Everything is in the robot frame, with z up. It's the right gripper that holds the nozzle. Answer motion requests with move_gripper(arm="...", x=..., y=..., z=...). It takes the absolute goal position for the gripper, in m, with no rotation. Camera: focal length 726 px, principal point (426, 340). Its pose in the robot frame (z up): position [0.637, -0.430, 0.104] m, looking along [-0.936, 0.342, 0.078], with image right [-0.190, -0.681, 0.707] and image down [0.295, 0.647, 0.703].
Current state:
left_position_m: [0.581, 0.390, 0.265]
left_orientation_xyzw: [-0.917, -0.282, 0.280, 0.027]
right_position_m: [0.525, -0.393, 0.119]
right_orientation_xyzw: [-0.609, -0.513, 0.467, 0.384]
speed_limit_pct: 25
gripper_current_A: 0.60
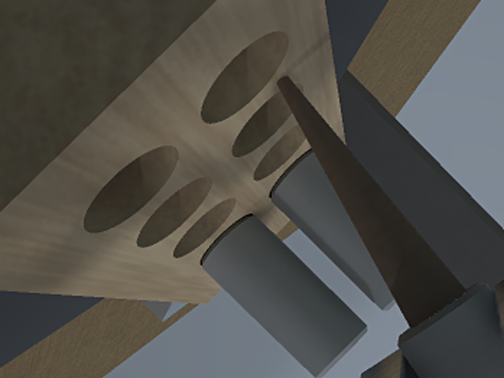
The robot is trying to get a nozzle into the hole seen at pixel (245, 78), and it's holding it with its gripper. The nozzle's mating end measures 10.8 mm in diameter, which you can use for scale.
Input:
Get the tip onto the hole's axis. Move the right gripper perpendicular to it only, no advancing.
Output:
move_gripper(arm="right", x=0.537, y=-0.392, z=0.119)
